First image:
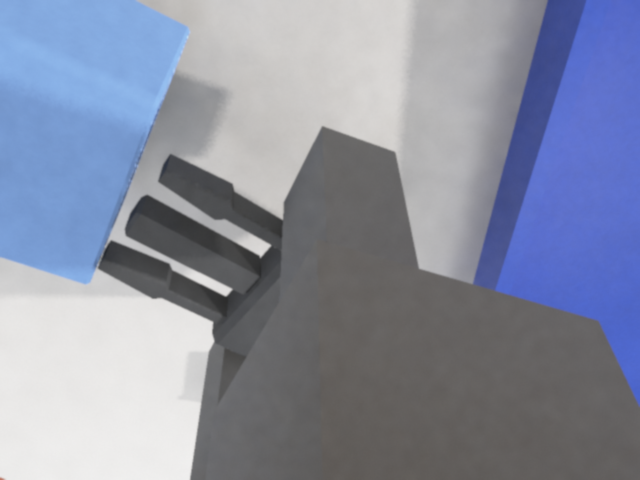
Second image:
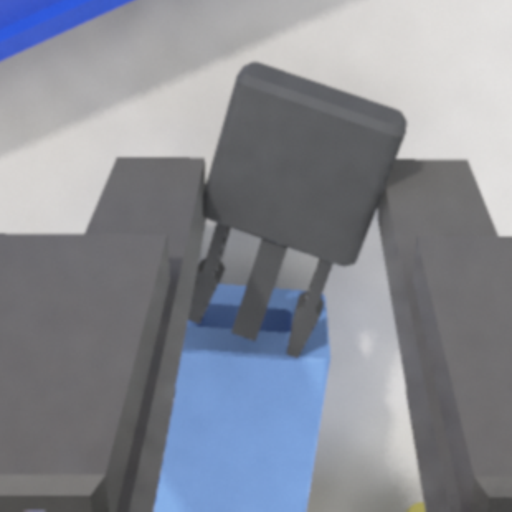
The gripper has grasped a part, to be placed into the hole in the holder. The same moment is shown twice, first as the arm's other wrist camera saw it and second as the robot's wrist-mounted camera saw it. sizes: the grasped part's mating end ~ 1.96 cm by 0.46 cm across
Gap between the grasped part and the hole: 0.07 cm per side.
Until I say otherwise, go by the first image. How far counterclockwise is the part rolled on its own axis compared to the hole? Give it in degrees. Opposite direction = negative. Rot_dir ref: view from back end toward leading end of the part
-11

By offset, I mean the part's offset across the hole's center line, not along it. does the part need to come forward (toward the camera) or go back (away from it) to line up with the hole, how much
back, 1.6 mm

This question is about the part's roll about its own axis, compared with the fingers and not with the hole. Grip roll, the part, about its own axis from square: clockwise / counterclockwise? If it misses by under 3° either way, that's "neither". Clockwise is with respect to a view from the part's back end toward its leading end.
Clockwise

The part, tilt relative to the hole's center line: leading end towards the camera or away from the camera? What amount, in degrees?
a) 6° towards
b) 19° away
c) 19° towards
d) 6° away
a

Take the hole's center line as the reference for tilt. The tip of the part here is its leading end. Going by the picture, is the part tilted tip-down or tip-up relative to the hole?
tip-up

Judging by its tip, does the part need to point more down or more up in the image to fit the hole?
down

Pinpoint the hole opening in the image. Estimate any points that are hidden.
[136, 165]

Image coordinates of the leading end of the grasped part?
[132, 212]

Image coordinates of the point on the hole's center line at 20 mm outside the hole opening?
[278, 222]

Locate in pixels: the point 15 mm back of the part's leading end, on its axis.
[234, 265]

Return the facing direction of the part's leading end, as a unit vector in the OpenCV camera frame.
[-0.78, -0.46, -0.42]

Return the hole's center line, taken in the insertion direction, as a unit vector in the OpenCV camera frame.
[-0.88, -0.35, -0.32]

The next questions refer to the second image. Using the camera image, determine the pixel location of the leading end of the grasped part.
[245, 330]

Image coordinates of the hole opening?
[226, 316]

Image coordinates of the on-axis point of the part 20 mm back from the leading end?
[281, 223]

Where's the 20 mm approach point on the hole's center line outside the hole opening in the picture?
[236, 208]

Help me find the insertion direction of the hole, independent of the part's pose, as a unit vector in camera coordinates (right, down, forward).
[-0.11, 0.90, 0.42]

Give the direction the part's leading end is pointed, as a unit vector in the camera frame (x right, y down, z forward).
[-0.28, 0.87, 0.41]

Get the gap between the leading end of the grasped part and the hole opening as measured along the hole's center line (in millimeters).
1.7

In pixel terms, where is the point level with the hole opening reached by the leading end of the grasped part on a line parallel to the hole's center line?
[244, 339]

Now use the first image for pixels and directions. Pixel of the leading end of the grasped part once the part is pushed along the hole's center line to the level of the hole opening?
[119, 207]
